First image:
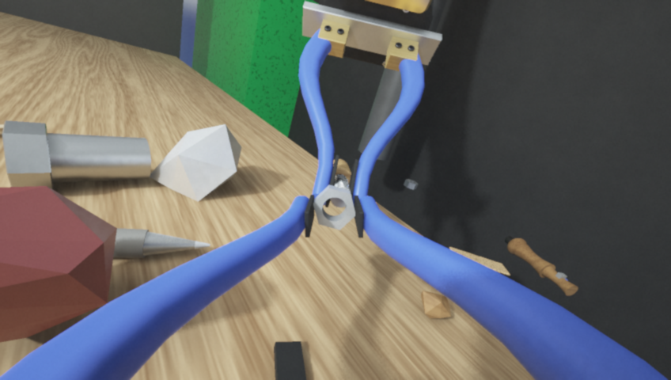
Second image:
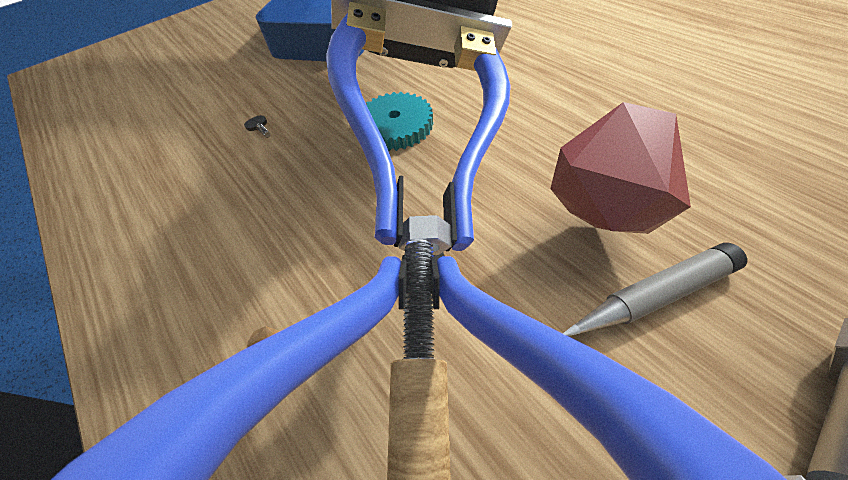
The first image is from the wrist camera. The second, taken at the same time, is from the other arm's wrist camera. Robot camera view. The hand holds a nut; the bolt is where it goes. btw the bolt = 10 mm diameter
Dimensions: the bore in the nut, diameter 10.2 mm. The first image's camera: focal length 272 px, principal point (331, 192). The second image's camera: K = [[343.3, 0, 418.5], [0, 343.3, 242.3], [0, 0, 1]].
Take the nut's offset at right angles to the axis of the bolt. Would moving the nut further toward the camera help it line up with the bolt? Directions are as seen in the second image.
Yes

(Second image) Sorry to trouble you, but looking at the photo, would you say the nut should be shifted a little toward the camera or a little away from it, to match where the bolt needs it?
toward

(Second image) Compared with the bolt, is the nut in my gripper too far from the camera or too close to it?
It's too far from the camera.

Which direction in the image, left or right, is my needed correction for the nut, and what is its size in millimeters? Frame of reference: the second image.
Left, 2 mm
